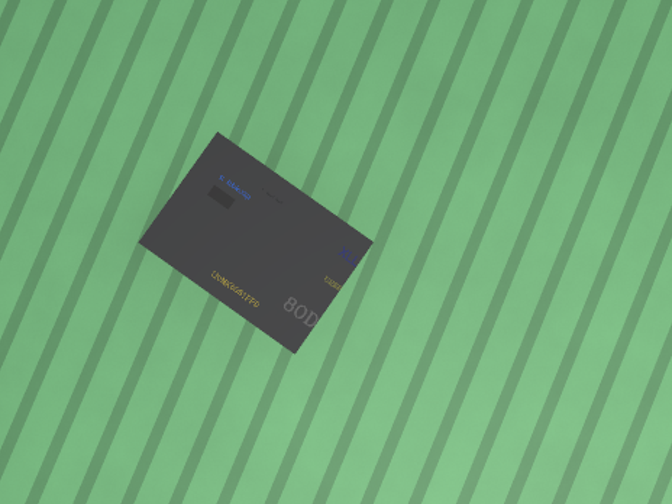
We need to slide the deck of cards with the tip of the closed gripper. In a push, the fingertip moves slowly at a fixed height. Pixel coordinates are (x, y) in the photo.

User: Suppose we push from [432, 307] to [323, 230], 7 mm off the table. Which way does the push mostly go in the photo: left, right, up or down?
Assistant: left

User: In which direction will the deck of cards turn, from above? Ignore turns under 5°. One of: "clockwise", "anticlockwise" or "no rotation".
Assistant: anticlockwise
